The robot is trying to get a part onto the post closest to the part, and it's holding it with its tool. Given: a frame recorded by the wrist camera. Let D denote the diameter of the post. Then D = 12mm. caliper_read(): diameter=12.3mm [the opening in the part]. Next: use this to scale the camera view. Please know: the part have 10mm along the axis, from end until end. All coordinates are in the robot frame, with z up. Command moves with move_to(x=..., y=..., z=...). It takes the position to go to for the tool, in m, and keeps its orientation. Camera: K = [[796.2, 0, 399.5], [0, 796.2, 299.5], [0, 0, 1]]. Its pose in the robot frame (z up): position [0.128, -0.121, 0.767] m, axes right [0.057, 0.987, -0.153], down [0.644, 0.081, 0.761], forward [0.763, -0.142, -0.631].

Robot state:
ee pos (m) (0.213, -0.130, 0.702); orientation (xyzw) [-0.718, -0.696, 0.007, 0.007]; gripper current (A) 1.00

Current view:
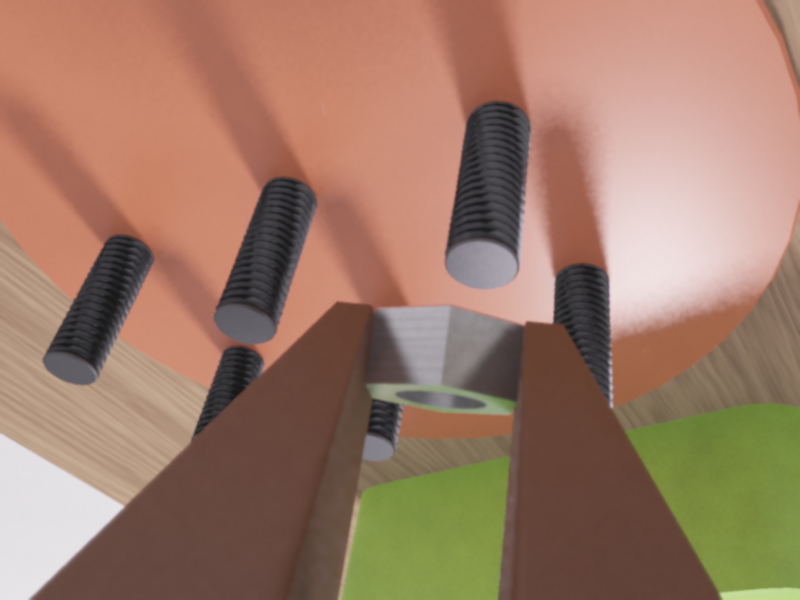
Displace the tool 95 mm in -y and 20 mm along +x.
move_to(x=0.233, y=-0.225, z=0.702)
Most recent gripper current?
1.00 A
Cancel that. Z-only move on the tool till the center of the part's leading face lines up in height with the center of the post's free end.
move_to(x=0.213, y=-0.130, z=0.686)
